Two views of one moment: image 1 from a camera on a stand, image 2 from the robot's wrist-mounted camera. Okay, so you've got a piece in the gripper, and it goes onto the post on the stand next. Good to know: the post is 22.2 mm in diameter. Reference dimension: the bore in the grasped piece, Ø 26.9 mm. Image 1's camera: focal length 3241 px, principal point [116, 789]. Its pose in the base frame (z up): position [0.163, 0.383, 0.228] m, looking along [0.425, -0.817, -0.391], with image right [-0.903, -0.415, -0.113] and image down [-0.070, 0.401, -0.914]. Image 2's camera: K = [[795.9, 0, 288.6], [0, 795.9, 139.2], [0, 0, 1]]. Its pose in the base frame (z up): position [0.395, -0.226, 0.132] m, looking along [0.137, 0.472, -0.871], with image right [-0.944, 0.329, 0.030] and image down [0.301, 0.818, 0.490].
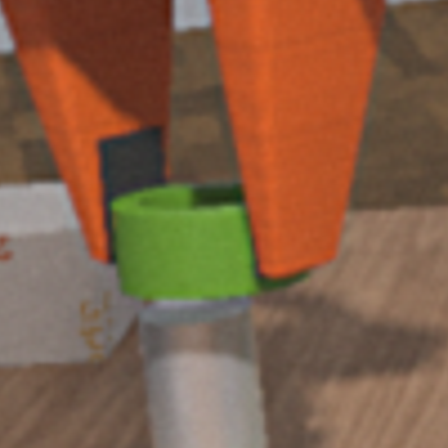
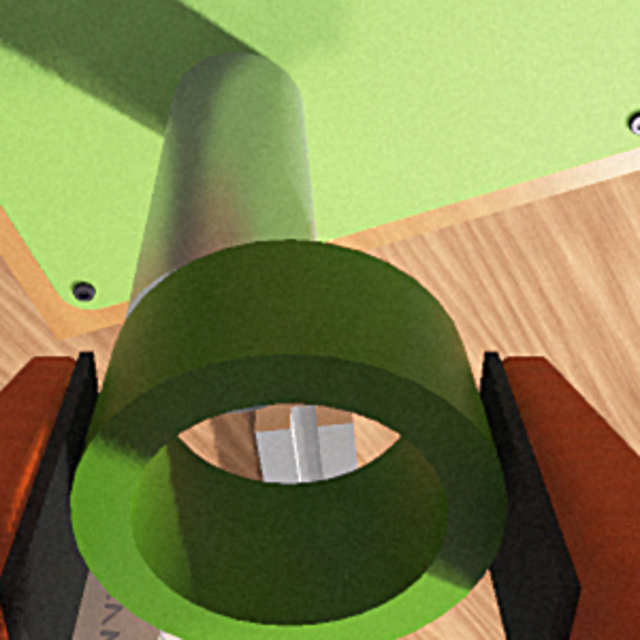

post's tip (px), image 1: [195, 308]
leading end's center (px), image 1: [214, 281]
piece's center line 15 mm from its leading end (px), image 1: [208, 202]
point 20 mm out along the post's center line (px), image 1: [184, 206]
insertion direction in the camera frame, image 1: [0.11, 0.91, 0.39]
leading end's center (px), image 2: [289, 389]
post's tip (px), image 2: [225, 341]
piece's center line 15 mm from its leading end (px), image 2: [289, 514]
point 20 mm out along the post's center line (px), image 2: [216, 505]
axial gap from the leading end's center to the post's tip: 6.2 mm
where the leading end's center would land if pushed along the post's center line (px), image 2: [287, 346]
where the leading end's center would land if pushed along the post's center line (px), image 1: [218, 313]

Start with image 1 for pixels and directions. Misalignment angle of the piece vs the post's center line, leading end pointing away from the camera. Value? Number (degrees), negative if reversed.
-4

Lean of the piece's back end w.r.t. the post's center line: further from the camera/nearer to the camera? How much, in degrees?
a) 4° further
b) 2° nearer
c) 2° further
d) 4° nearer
a

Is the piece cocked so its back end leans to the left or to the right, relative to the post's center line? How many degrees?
right, 1°

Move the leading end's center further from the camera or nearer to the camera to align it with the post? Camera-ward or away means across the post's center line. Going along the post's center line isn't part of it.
further

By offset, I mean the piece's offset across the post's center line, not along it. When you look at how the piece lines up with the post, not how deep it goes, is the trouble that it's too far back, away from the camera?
No

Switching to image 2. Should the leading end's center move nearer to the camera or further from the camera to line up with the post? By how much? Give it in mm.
nearer, 0.6 mm

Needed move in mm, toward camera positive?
0.6 mm
